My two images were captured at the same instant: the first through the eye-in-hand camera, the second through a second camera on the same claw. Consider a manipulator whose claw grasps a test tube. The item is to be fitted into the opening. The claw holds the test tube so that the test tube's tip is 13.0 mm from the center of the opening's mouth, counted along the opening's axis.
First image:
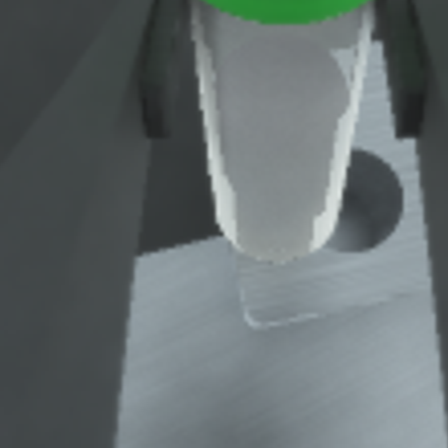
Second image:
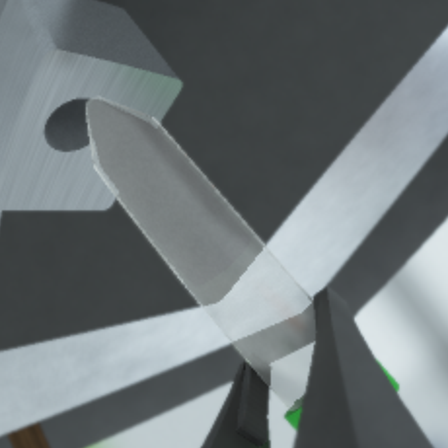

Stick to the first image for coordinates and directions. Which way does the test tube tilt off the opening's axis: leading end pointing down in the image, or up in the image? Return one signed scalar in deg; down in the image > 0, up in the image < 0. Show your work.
Leading end at x=276, y=239
50 mm back along its center line: x=279, y=119
If it were straight, that would be at x=289, y=198
The difference has a component of 80.9 px up in the image
At about 7.35 px/mm, that's 80.9 / 7.35 = 11.0 mm
Its tail end leans asin(11.0 / 50) = 13° that way, so its leading end points down in the image
Answer: 13

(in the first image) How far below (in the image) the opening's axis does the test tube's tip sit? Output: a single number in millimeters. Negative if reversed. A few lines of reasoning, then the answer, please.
Leading end at x=276, y=239, opening at x=350, y=200
Gap along the axis ≈ 13.0 mm
Pushed straight in, it lands at x=273, y=247
Its miss has a component of 46.9 px down in the image
Scale that way ≈ 5.02 px/mm
Offset = 46.9 / 5.02 = 9.3 mm
Answer: 9.3

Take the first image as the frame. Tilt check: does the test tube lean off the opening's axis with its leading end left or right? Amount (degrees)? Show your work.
Leading end at x=276, y=239
50 mm back along its center line: x=279, y=119
If it were straight, that would be at x=289, y=198
The difference has a component of 9.5 px left
At about 7.63 px/mm, that's 9.5 / 7.63 = 1.2 mm
Its tail end leans asin(1.2 / 50) = 1° that way, so its leading end points right
Answer: Right, 1 degree

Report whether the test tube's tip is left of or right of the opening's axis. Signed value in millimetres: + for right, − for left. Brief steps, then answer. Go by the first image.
Leading end at x=276, y=239, opening at x=350, y=200
Gap along the axis ≈ 13.0 mm
Pushed straight in, it lands at x=273, y=247
Its miss has a component of 77.0 px left
Scale that way ≈ 5.19 px/mm
Offset = 77.0 / 5.19 = 14.8 mm
Answer: -14.8
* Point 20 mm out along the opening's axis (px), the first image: x=362, y=183
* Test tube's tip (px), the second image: x=93, y=103
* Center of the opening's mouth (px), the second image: x=75, y=125
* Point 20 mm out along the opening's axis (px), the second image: x=95, y=166
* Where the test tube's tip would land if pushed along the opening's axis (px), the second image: x=80, y=79
